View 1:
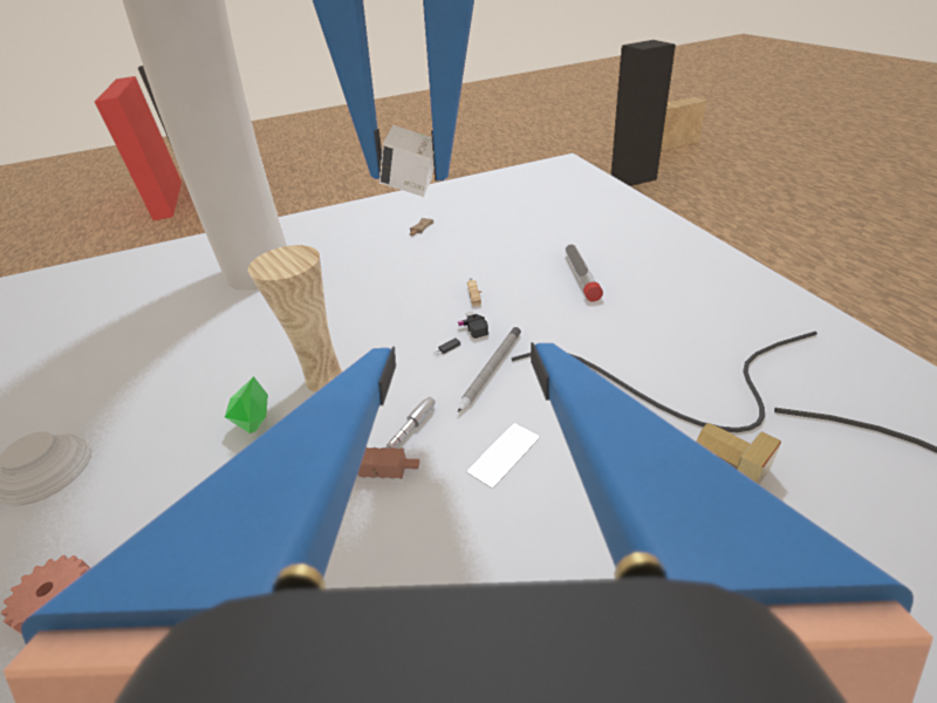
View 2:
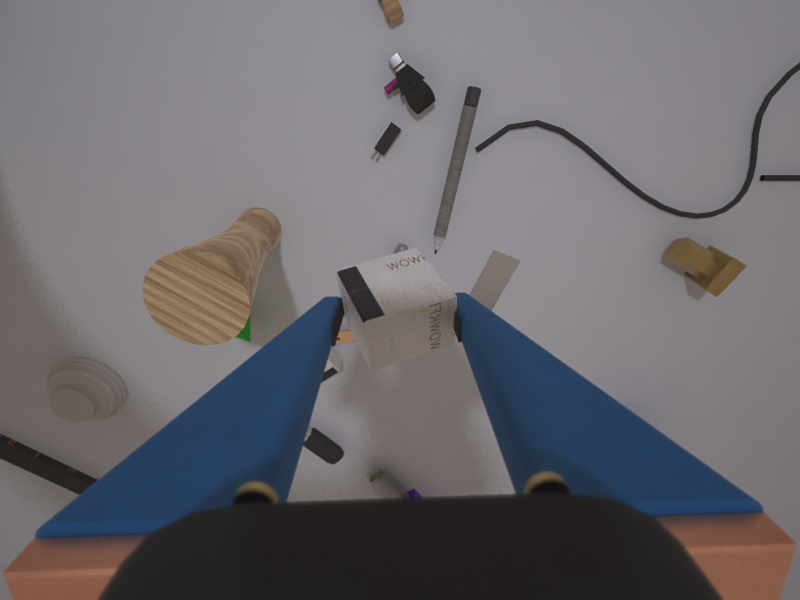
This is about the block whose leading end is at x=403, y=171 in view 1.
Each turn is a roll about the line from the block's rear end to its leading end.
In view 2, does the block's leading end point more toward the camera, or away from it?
Away
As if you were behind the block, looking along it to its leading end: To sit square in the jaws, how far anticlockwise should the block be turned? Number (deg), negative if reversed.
-21
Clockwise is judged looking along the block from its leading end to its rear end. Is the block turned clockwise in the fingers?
Yes
